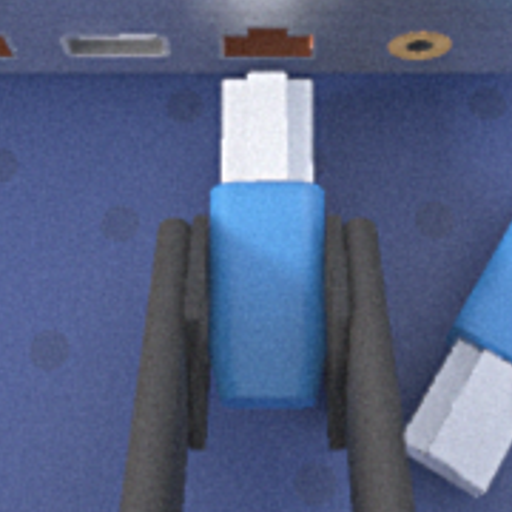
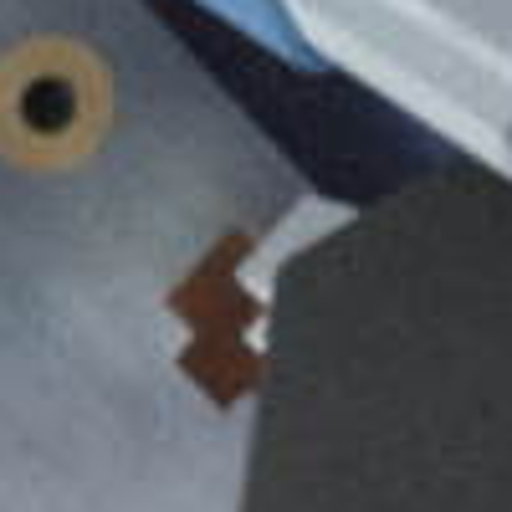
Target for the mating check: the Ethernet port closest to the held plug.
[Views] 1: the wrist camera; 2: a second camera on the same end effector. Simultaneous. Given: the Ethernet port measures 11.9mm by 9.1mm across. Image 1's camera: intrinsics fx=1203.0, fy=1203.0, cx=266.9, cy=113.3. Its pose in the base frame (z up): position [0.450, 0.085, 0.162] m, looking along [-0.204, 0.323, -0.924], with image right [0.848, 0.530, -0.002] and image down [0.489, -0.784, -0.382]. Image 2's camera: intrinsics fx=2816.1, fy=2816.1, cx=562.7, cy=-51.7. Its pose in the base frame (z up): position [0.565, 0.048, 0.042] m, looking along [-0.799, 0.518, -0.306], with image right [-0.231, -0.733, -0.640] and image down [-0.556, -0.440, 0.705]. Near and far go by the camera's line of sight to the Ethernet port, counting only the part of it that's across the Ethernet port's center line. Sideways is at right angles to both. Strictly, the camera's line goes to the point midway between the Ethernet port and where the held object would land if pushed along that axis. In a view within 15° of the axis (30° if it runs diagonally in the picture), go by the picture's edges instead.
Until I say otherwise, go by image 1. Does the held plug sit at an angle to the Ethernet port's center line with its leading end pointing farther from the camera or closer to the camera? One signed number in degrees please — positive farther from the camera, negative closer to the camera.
-1

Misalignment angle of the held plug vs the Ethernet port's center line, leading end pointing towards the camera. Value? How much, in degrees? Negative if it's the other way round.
1

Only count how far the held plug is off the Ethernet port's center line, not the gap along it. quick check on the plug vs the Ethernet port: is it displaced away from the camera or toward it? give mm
away from the camera, 4 mm

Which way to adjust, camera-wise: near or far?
Near.
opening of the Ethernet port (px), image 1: x=267, y=46
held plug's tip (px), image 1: x=267, y=88
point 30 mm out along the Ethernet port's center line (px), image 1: x=267, y=263
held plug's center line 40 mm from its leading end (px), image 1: x=267, y=389
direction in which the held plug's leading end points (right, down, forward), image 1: [0.00, -0.93, 0.36]
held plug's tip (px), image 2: x=327, y=294
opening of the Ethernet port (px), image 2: x=257, y=322
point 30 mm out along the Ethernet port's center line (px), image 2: x=480, y=428
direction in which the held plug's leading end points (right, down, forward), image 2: [-0.51, -0.06, 0.86]
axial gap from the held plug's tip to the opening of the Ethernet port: 5 mm
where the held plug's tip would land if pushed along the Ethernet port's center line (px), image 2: x=296, y=281
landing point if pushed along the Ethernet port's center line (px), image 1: x=267, y=57

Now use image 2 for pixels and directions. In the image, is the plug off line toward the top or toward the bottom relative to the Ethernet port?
Toward the top

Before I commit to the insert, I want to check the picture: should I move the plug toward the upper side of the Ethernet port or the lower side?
Move it toward the lower side in the picture.
